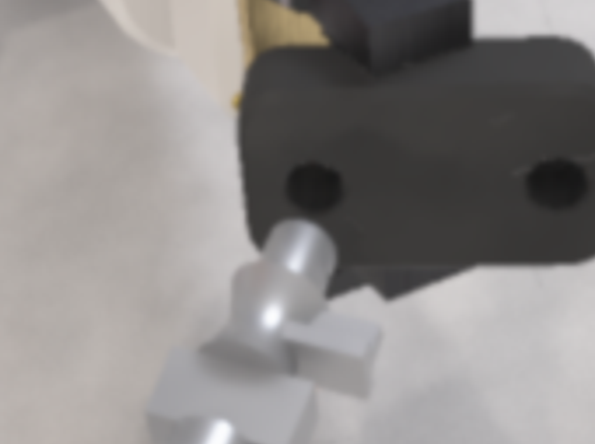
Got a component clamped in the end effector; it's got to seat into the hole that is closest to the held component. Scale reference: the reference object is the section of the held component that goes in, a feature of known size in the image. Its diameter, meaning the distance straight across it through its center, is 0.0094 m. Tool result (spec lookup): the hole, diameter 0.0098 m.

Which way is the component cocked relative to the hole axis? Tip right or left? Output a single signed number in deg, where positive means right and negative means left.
16.5
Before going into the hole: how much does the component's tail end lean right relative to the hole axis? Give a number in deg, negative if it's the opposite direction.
-16.5
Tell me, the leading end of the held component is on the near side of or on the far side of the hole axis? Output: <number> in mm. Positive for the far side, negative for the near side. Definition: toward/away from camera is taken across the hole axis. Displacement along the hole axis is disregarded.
-10.5
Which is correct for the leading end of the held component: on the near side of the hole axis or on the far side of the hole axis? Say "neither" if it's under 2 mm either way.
near side
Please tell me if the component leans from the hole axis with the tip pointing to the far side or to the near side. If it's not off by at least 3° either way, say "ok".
near side
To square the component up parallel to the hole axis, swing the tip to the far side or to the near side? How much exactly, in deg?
far side, 8.2°
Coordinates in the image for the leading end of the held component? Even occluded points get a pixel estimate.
(304, 245)
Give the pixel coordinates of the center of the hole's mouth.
(314, 189)
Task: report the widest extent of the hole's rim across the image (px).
60 px
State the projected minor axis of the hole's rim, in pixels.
49 px
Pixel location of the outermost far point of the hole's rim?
(313, 214)
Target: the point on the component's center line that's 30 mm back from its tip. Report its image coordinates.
(223, 431)
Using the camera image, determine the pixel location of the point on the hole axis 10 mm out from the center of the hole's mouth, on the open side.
(312, 229)
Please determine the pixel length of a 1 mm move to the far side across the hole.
5.1
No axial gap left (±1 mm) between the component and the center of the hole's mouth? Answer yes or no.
no
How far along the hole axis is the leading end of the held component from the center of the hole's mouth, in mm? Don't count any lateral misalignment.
26.5 mm
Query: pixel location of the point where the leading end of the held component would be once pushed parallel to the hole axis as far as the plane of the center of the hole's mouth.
(308, 134)
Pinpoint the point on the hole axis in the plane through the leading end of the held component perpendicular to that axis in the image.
(310, 305)
